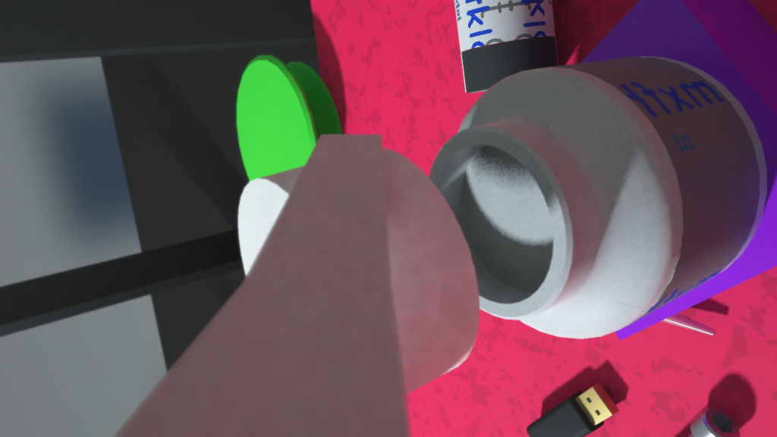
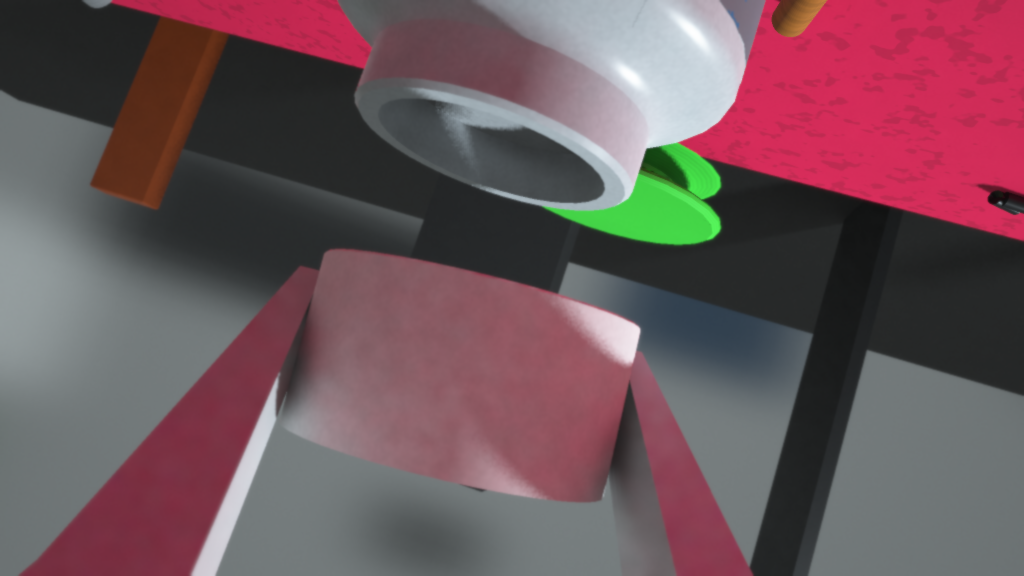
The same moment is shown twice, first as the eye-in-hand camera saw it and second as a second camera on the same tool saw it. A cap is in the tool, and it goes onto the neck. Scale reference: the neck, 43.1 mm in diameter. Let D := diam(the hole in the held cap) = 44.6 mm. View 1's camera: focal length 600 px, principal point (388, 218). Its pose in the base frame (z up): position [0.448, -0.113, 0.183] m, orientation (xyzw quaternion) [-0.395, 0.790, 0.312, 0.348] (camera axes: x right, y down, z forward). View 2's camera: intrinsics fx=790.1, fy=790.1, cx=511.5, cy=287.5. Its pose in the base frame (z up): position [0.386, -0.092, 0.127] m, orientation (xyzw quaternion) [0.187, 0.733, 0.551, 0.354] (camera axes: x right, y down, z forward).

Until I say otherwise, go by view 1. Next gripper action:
Swing the cap's tail end 3° up in the image and 4° closer to the camera, pivoting on its leading end. Shift the cap 1.4 mm up in the image and 8.0 mm closer to the camera. Then slide it straight on.

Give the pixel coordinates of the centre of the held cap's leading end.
(400, 260)

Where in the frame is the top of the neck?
(487, 225)

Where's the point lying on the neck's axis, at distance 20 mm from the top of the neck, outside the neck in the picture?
(416, 248)

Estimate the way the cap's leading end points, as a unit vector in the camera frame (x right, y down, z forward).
[0.81, -0.29, 0.51]

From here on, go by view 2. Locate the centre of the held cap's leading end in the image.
(483, 293)

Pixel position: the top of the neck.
(491, 156)

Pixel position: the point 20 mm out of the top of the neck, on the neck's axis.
(447, 281)

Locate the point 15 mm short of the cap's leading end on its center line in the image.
(459, 389)

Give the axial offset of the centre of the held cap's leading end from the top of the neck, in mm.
19.1

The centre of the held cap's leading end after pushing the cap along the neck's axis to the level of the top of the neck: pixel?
(522, 178)

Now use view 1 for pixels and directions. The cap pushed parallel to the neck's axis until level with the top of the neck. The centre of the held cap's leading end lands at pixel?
(466, 238)

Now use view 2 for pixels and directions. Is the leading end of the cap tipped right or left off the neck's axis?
Left

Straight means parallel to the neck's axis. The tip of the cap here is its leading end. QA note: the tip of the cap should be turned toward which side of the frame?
Right
